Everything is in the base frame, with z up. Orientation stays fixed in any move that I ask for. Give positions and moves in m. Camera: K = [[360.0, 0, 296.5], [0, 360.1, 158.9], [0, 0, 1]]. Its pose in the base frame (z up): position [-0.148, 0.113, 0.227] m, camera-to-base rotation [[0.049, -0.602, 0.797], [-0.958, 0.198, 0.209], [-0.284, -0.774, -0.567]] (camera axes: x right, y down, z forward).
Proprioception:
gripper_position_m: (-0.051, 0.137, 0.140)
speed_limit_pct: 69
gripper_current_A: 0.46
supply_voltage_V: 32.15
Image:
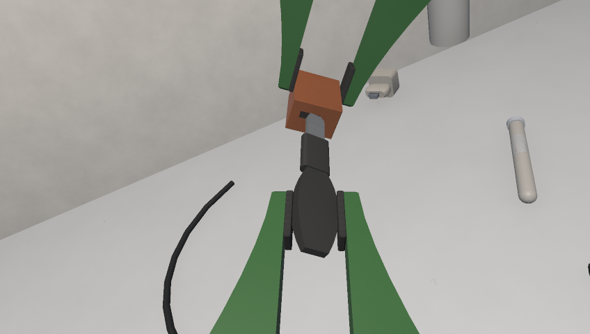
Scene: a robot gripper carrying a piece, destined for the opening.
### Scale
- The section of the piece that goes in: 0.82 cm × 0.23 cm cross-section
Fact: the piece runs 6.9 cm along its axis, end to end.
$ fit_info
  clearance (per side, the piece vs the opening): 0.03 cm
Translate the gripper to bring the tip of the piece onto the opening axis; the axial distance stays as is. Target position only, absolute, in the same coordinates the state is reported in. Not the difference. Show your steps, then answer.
Now at (-0.051, 0.137, 0.140)
Move by (0.000, 0.003, 0.000)
x: -0.051 + 0.000 = -0.051
y: 0.137 + 0.003 = 0.140
z: 0.140 + 0.000 = 0.140
Answer: (-0.051, 0.140, 0.140)

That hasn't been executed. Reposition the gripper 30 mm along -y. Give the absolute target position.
(-0.051, 0.107, 0.140)

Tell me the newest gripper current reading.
0.46 A
